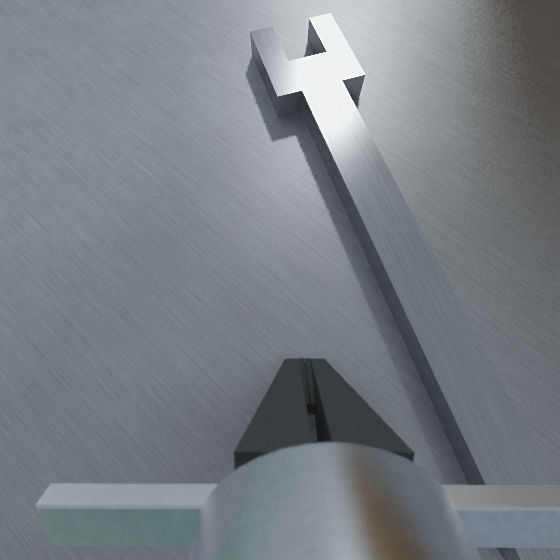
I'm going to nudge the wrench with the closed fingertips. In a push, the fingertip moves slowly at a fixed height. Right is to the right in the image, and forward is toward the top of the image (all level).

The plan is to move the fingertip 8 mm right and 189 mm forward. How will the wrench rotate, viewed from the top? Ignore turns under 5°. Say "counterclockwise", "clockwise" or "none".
clockwise

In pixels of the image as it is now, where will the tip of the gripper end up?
(309, 52)
